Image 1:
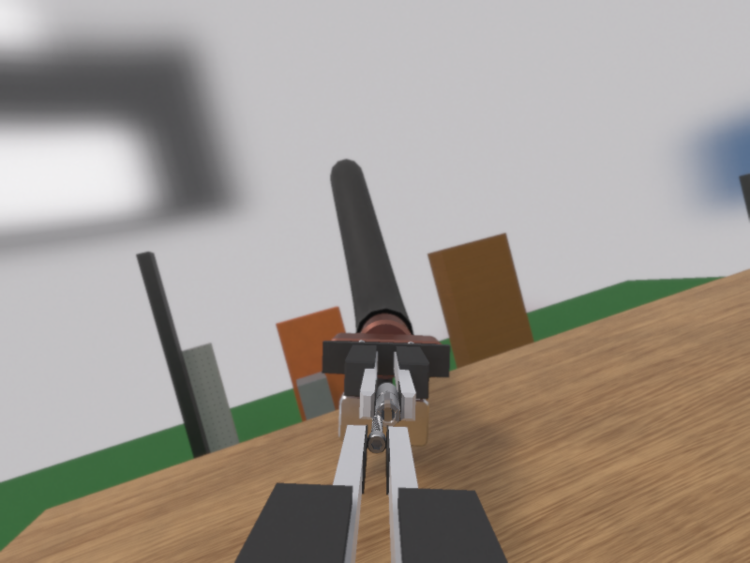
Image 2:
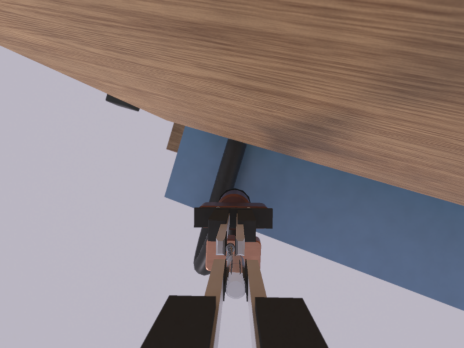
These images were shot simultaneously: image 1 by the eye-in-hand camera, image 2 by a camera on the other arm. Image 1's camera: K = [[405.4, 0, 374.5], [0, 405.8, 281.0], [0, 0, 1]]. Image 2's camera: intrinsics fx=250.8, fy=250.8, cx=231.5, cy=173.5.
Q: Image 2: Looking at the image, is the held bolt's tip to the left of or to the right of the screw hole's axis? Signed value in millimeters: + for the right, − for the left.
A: -4.0
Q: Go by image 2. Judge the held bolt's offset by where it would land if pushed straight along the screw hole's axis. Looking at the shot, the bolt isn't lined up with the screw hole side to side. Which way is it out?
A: Left
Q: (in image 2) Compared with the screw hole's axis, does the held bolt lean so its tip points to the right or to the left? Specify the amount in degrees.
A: 0°
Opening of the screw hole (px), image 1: x=387, y=415
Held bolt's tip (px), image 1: x=377, y=420
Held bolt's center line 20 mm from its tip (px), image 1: x=376, y=440
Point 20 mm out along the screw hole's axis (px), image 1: x=388, y=434
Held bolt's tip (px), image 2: x=229, y=258
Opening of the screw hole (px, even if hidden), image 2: x=235, y=262
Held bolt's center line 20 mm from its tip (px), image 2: x=230, y=248
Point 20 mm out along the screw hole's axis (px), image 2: x=235, y=251
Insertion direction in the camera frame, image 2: [-0.02, 0.00, -1.00]
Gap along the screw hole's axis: 6.4 mm
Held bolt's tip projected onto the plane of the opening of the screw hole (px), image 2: x=228, y=262
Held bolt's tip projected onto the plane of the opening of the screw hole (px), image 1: x=377, y=414
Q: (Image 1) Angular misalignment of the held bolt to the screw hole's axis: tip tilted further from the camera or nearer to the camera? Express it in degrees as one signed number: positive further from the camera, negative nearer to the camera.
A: 0
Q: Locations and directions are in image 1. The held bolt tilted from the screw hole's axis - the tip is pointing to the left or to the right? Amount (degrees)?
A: 0°
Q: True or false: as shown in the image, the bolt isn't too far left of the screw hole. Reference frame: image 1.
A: False
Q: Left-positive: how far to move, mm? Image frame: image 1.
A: -4.0 mm
